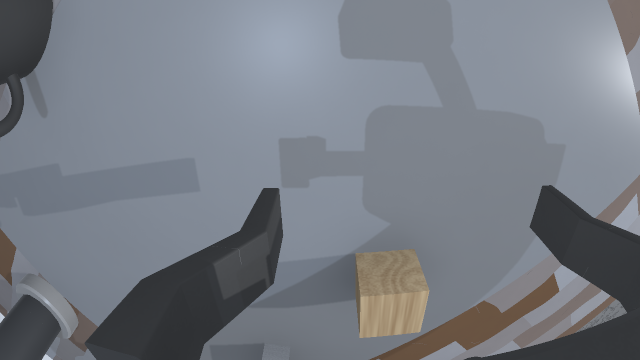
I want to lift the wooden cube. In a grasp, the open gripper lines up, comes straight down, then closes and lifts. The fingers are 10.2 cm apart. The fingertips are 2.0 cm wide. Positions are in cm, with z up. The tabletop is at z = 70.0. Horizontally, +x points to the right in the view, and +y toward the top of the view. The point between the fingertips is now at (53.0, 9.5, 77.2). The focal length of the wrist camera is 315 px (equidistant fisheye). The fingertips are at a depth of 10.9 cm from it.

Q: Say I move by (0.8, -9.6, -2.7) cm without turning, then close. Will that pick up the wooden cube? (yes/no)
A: no

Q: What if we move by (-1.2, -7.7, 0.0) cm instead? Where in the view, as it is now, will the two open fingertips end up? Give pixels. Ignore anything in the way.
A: (269, 341) and (464, 332)

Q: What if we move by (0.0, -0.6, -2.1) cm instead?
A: (288, 199) and (509, 196)
